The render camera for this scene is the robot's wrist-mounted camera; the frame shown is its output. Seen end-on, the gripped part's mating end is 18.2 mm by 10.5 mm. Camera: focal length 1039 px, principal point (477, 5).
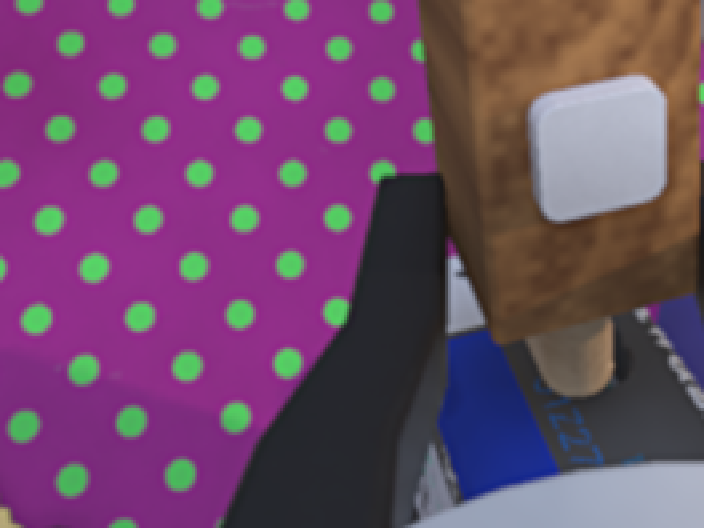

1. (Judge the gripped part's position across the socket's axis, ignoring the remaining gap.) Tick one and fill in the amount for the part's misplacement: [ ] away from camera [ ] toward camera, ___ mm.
Toward camera, 9.1 mm
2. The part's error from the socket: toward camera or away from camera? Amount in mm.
Toward camera, 9.1 mm.
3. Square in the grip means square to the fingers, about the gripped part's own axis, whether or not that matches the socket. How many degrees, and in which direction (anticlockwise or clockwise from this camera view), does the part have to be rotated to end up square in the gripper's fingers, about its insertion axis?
14.4°, clockwise
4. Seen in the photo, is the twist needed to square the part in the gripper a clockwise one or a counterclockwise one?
It's a clockwise twist.
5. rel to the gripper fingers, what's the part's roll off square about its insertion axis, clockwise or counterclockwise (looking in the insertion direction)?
counterclockwise
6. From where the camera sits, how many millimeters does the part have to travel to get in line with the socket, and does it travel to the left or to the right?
2.7 mm, to the right
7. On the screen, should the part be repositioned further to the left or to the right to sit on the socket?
It should be repositioned further to the right.
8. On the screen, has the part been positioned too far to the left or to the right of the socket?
It has been positioned too far to the left.
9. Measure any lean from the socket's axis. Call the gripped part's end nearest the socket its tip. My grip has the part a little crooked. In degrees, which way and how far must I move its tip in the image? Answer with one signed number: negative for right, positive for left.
2.2°
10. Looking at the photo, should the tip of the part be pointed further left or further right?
It should be pointed further left.
